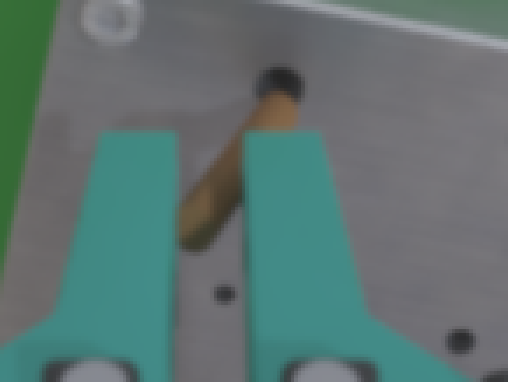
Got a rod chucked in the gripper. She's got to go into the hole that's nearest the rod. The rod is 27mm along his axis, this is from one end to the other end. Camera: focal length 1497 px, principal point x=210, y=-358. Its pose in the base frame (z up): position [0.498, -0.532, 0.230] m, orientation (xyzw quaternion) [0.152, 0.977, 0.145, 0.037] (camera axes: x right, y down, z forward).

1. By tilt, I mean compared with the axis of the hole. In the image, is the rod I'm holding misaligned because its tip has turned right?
Yes
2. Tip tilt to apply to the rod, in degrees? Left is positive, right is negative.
+17°
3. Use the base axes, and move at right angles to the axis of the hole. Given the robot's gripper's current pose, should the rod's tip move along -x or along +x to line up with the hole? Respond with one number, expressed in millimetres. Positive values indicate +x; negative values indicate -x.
-0.5
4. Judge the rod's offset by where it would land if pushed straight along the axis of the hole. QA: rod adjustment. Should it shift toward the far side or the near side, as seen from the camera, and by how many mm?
Near side, 1.5 mm
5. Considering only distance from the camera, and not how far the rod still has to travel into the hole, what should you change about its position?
Move it closer to the camera
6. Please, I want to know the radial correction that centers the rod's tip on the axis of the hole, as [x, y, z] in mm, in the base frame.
[-0.5, -1.4, 0.0]
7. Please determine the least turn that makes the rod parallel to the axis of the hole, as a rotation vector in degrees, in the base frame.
[-16, -13, 0]
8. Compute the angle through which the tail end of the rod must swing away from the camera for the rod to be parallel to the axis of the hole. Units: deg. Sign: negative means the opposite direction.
+13
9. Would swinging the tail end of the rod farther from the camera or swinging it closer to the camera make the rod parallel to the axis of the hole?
farther
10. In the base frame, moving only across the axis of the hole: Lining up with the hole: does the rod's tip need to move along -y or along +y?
-y
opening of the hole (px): x=279, y=89
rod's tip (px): x=278, y=112
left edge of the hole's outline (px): x=254, y=89
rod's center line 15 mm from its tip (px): x=233, y=173
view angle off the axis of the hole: 34°
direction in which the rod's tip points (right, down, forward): [0.32, -0.08, 0.94]
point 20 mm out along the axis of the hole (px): x=282, y=216
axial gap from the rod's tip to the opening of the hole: 2.0 mm
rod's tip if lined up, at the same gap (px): x=279, y=100
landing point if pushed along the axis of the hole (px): x=278, y=101
